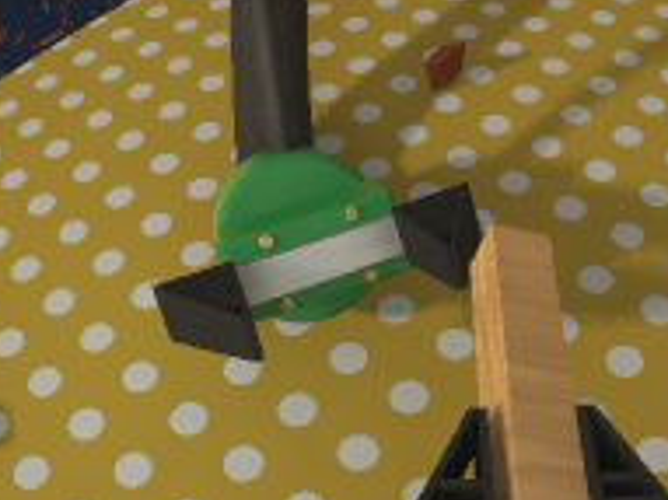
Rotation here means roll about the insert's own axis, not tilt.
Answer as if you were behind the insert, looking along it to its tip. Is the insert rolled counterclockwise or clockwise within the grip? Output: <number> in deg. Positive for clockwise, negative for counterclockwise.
18.5
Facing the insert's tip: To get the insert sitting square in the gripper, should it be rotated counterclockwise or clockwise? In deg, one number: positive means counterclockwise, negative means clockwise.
-18.5
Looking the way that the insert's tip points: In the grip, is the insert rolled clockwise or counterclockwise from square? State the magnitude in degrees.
18.5° clockwise
